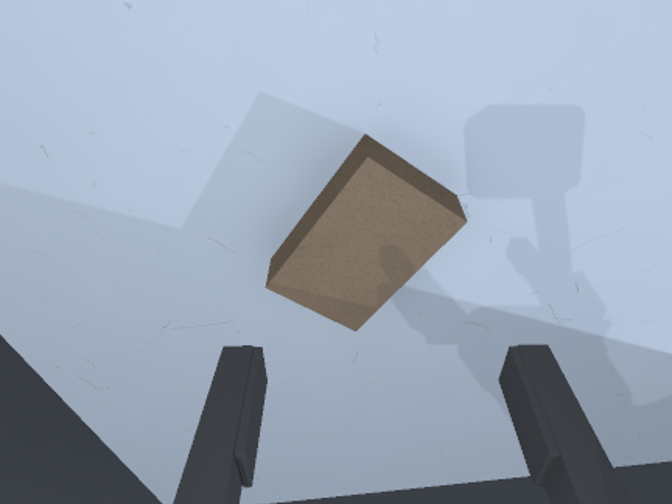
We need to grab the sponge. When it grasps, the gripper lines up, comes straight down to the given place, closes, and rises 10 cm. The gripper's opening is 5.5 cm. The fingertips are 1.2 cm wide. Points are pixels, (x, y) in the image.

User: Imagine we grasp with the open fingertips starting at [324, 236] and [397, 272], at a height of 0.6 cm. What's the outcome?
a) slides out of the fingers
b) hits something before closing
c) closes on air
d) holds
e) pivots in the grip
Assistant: b
